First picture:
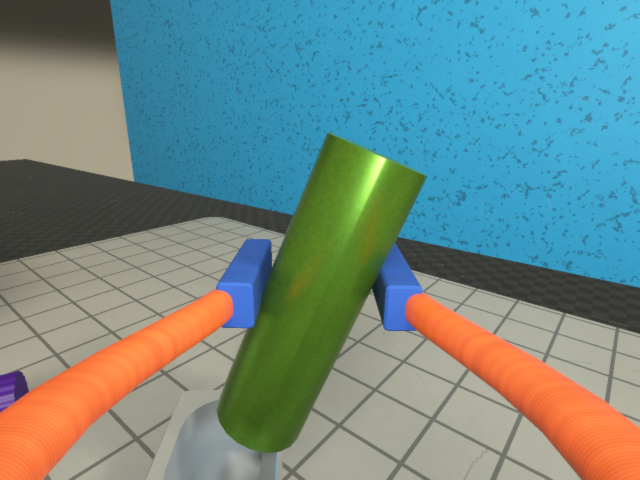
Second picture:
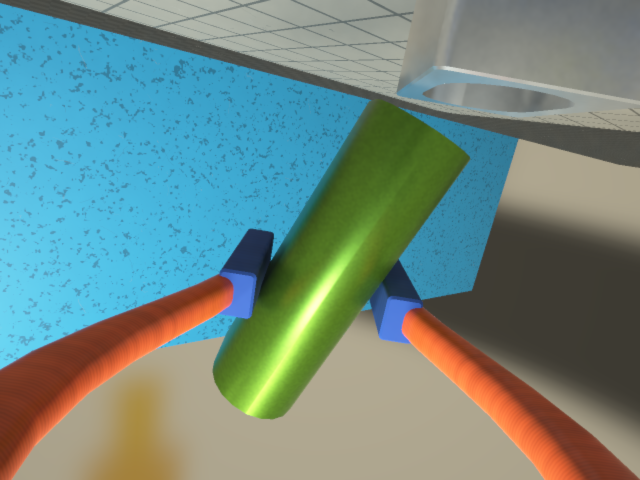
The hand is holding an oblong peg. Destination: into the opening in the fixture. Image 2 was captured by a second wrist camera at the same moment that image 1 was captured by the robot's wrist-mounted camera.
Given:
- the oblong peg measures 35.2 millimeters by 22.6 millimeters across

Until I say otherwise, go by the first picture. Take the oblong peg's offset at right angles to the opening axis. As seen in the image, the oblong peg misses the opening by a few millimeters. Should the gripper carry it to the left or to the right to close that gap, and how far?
To the left, 12.3 mm

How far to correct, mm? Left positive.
12.3 mm

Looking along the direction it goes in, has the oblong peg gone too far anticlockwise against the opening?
No

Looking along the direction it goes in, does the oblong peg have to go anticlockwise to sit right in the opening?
Yes

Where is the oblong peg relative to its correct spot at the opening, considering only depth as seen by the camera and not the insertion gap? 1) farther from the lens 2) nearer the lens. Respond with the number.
1

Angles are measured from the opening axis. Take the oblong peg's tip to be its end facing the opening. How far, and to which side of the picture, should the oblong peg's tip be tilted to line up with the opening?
21° to the right

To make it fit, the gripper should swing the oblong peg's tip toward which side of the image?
Right

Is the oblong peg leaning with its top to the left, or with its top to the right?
Top to the right
